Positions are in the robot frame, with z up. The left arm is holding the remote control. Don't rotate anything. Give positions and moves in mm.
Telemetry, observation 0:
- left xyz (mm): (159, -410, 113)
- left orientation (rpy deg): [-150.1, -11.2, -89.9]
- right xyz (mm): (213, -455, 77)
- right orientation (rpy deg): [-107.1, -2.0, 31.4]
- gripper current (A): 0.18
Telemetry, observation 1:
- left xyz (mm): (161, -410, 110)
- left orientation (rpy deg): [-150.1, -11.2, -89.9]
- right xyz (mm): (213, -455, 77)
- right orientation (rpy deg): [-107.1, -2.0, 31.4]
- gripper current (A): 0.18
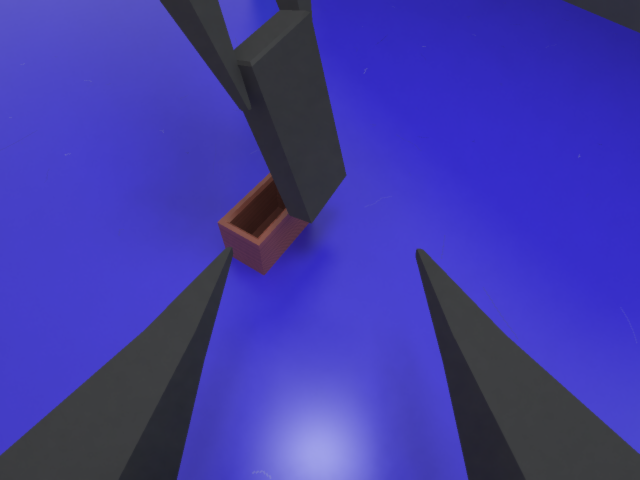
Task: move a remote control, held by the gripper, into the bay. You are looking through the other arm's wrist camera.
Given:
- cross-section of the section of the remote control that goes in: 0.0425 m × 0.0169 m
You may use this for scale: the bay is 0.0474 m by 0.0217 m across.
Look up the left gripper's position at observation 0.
(159, -410, 113)
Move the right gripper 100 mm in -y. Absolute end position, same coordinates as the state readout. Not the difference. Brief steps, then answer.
Now at (213, -455, 77)
Move by (0, -100, 0)
x: 213 + 0 = 213
y: -455 - 100 = -555
z: 77 + 0 = 77
Answer: (213, -555, 77)
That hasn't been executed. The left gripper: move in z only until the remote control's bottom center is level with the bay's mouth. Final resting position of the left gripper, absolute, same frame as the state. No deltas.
(161, -410, 105)
